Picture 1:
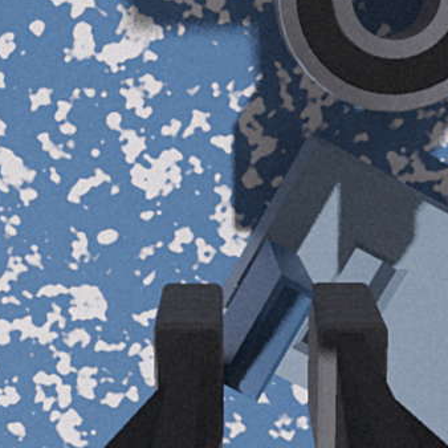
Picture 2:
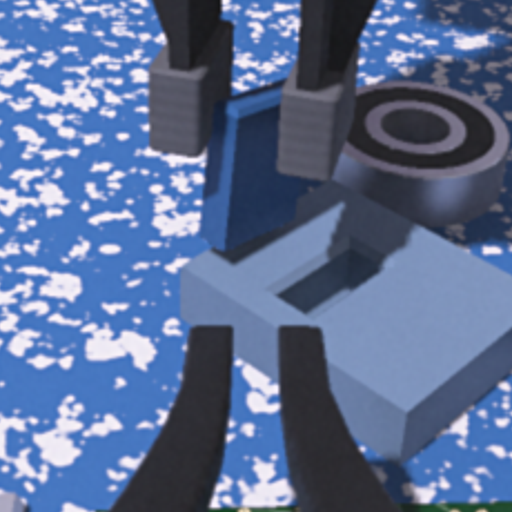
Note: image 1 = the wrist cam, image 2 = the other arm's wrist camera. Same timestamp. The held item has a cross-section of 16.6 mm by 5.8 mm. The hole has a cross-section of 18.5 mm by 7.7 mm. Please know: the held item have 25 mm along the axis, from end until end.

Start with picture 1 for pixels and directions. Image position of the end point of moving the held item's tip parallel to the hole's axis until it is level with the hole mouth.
(256, 285)
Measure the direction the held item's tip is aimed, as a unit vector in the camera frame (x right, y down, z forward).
[-0.01, -0.07, 1.00]
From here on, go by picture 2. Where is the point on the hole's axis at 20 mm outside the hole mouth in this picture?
(343, 170)
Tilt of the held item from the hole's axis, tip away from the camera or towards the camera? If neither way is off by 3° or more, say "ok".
Towards
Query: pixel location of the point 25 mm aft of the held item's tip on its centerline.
(262, 93)
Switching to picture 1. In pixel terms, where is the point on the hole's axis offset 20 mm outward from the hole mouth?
(370, 361)
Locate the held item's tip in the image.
(257, 290)
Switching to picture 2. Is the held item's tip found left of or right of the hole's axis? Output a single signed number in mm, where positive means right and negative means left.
-14.2
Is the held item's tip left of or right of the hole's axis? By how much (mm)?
Left, 14.2 mm
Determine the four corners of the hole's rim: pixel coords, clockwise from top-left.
(275, 289), (350, 241), (386, 262), (312, 312)
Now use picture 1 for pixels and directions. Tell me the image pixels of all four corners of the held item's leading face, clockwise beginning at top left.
(269, 244), (291, 256), (245, 335), (223, 323)
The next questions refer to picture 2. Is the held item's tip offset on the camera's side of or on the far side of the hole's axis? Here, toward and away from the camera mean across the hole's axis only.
Far side
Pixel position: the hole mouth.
(332, 275)
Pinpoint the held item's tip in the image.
(247, 232)
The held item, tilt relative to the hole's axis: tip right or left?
Left
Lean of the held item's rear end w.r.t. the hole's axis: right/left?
Right
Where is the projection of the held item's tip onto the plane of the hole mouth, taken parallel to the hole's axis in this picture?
(246, 243)
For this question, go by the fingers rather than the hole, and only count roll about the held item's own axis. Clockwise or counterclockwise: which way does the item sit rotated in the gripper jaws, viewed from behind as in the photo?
Clockwise
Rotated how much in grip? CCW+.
-30°
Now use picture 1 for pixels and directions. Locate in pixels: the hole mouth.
(349, 308)
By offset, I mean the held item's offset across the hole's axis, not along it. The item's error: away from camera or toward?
Toward the camera.
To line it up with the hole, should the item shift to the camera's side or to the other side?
the other side
